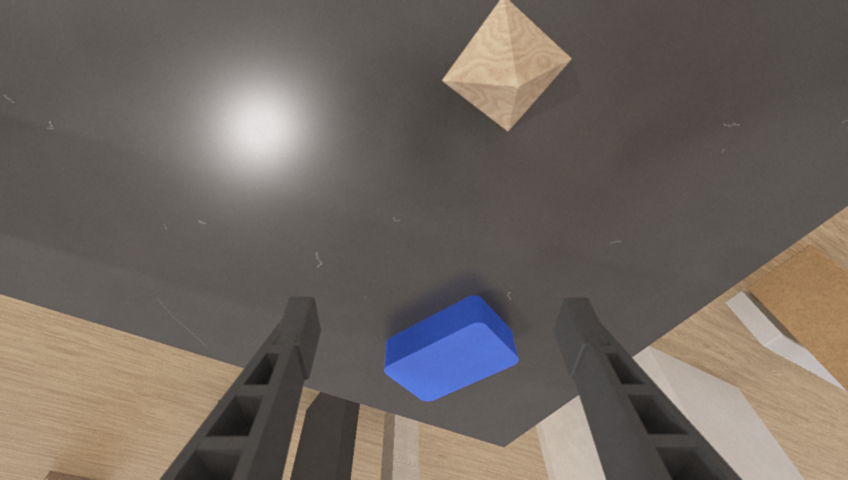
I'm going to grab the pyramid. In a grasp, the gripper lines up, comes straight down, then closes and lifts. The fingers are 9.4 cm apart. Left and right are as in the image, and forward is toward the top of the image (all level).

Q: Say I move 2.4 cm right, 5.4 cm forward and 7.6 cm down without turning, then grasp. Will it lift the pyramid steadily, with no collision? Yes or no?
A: No
